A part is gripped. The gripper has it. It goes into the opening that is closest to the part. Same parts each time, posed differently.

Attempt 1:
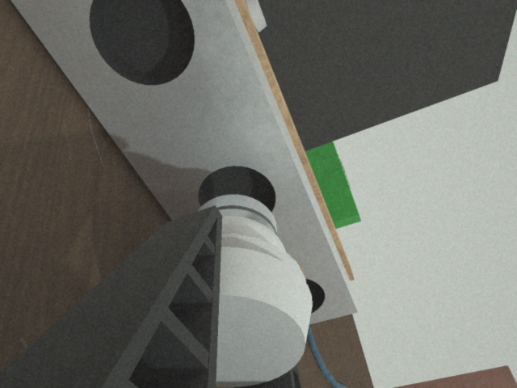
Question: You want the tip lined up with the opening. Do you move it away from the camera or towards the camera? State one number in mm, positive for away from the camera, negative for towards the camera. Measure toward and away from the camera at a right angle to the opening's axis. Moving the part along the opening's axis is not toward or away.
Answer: 0.0
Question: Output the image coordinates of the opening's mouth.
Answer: (237, 199)

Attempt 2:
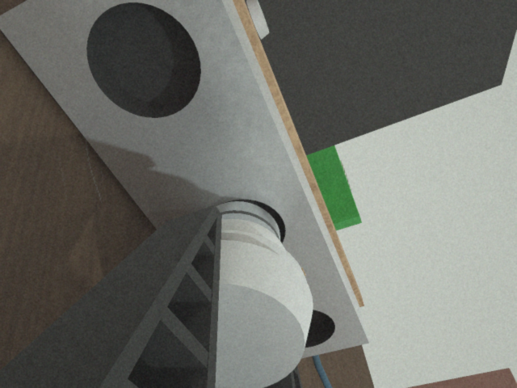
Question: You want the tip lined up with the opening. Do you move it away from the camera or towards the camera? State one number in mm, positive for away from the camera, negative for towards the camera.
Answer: 1.0
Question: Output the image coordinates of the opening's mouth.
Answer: (244, 232)

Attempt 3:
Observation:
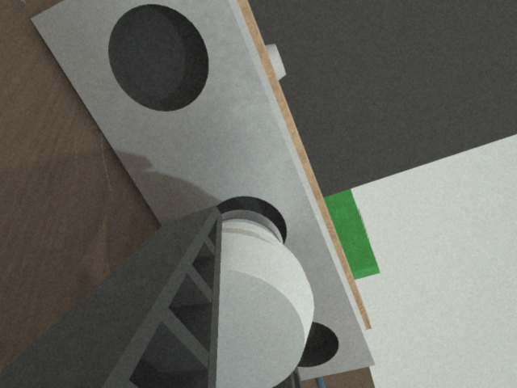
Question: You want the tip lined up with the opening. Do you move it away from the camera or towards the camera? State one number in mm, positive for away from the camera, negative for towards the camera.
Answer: -2.4
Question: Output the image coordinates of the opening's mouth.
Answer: (246, 231)
